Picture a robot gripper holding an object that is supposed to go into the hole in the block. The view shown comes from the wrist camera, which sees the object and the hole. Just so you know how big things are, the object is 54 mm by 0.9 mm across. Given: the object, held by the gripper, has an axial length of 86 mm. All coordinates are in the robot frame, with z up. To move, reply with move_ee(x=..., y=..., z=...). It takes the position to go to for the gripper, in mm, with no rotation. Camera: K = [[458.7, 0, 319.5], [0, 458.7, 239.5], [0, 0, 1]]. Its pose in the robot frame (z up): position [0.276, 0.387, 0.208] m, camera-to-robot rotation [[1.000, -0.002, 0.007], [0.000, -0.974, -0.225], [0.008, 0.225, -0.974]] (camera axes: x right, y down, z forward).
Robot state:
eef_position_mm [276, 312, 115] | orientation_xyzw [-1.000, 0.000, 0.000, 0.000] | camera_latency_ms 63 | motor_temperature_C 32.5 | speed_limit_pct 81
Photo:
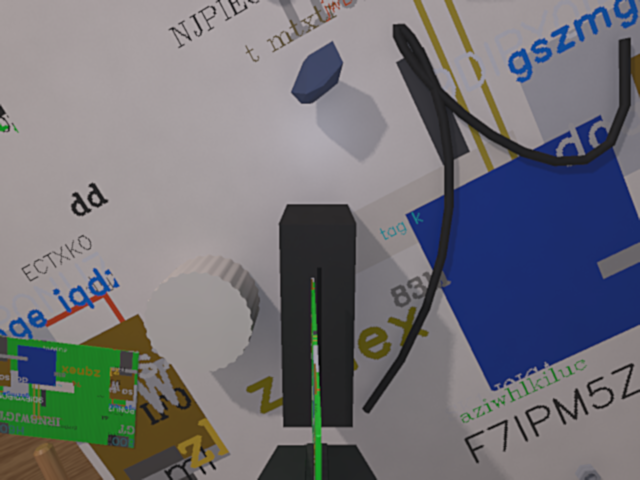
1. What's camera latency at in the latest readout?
63 ms
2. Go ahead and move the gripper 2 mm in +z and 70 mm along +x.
move_ee(x=346, y=312, z=117)
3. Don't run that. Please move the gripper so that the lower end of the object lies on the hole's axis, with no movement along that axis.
move_ee(x=278, y=312, z=115)
